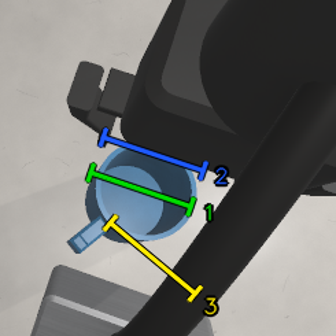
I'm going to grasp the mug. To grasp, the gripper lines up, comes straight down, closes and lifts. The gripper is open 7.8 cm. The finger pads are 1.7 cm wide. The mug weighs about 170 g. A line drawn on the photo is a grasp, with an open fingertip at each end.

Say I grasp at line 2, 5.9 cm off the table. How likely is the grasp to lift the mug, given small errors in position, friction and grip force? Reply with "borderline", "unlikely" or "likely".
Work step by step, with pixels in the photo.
Open fingertips: [103, 137] and [203, 170]
Way in: clear.
The fingers overlap it by 2.2 cm from their tips.
They meet a corner or a slope.
That's too steep for friction to hold.
Answer: unlikely
